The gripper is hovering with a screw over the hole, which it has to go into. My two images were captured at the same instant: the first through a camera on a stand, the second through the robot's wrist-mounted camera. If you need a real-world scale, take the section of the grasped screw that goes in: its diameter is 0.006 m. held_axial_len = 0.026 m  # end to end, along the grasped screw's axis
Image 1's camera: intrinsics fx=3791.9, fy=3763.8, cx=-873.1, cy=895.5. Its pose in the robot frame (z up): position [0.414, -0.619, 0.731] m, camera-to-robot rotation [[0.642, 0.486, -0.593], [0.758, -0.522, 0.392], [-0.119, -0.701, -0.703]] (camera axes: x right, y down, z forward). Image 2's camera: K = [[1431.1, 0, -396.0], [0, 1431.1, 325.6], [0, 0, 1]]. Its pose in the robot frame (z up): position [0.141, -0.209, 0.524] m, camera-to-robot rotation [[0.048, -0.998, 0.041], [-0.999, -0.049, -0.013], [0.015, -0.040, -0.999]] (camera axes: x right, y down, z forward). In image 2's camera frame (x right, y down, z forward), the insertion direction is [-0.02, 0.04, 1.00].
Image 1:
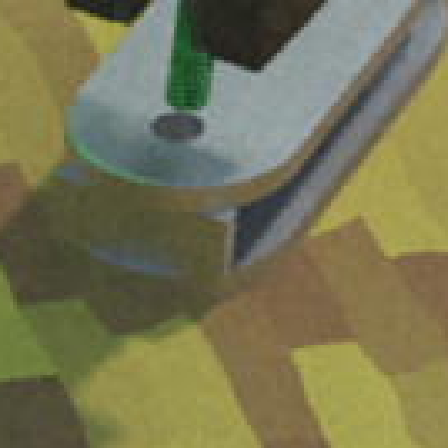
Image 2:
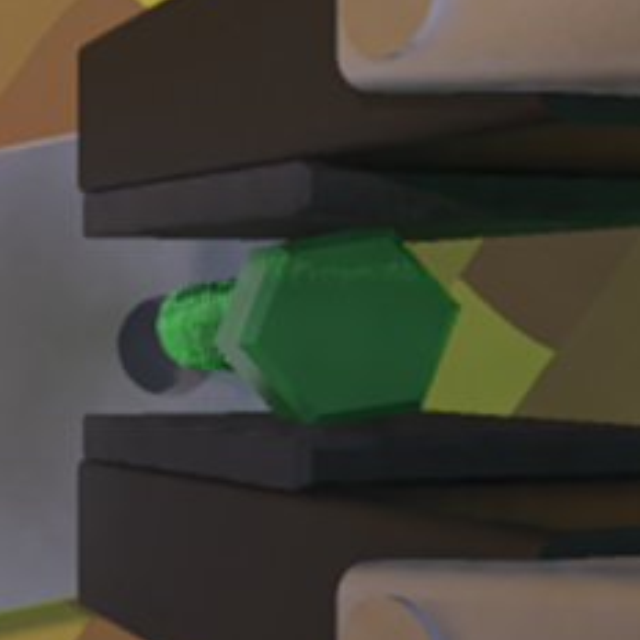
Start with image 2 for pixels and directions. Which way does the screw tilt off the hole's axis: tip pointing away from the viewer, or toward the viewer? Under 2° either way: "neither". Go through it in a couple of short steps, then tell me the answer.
If it were straight, the screw would be seen about 24° from end-on
It's seen about 15° from end-on
Its back end leans 24 - 15 = 9° toward the viewer, so its tip points away from the viewer
Answer: away
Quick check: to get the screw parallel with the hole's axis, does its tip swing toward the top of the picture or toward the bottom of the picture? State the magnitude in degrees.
down, 2°
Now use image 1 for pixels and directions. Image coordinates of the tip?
(186,102)
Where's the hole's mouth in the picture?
(177,126)
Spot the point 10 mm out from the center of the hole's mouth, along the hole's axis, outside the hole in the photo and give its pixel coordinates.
(183,64)
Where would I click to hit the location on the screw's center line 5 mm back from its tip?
(190,69)
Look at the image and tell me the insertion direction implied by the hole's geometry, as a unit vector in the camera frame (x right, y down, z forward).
[0.12, 0.70, 0.70]
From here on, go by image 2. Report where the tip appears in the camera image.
(201,326)
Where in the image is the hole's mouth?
(168,345)
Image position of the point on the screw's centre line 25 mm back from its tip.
(342,326)
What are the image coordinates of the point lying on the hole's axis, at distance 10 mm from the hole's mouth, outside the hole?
(231,341)
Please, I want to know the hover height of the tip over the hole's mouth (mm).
4.6 mm
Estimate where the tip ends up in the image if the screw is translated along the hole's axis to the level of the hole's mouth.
(173,328)
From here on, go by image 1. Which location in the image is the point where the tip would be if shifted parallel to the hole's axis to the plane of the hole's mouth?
(183,131)
